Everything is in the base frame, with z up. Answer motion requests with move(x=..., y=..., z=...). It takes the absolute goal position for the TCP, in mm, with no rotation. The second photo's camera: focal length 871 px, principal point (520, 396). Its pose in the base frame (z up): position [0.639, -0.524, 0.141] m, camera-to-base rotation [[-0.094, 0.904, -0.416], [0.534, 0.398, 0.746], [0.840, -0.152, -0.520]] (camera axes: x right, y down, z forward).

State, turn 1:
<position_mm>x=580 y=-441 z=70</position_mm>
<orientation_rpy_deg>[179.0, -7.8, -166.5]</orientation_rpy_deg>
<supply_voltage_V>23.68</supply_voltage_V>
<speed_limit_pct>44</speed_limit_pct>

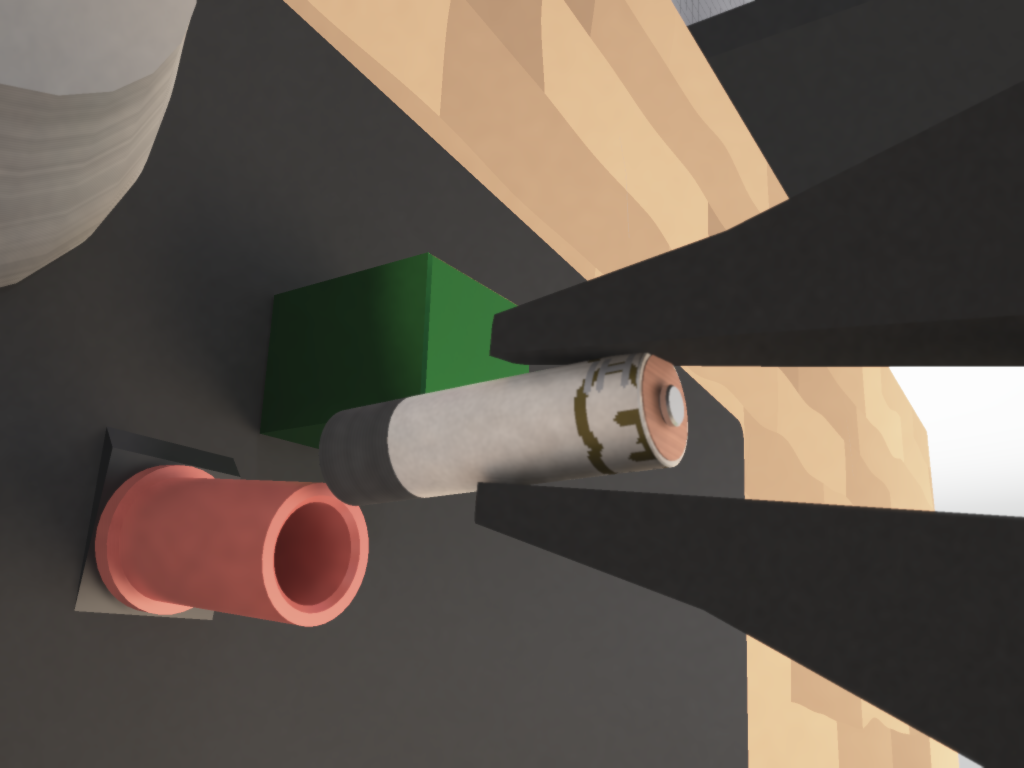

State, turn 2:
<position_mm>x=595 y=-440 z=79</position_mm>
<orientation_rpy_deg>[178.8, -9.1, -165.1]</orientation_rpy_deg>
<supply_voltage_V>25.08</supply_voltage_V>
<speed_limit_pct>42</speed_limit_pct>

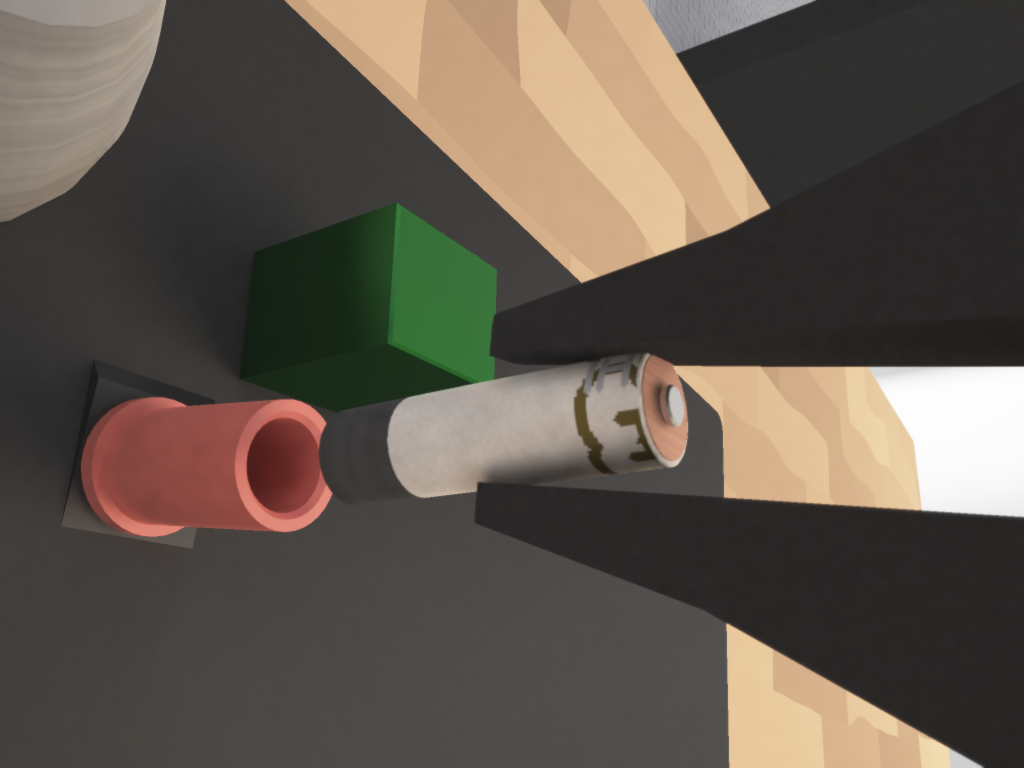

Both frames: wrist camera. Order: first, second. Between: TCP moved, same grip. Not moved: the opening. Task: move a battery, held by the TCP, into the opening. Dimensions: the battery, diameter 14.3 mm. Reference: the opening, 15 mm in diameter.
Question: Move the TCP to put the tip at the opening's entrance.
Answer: move(x=594, y=-440, z=65)
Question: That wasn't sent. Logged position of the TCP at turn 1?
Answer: x=580 y=-441 z=70
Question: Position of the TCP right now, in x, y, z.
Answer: x=595 y=-440 z=79
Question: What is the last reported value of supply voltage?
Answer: 25.08 V
